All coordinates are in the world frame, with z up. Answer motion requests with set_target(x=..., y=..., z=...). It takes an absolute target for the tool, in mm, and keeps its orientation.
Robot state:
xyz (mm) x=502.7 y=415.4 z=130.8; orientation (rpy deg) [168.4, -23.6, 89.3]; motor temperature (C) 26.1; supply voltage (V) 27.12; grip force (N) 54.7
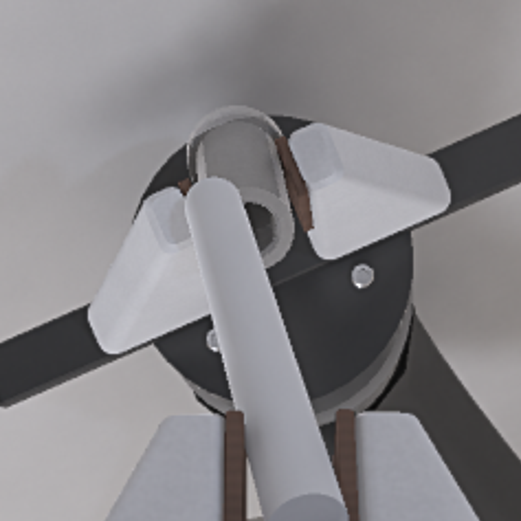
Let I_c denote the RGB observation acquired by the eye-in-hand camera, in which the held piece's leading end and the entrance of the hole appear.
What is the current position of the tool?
x=502.7 y=415.4 z=130.8

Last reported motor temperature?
26.1 C

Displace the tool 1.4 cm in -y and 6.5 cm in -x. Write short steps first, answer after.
Now at x=502.7 y=415.4 z=130.8
Move by x=-65.0 y=-14.0 z=0.0
x: 502.7 - 65.0 = 437.7
y: 415.4 - 14.0 = 401.4
z: 130.8 + 0.0 = 130.8
Answer: set_target(x=437.7, y=401.4, z=130.8)
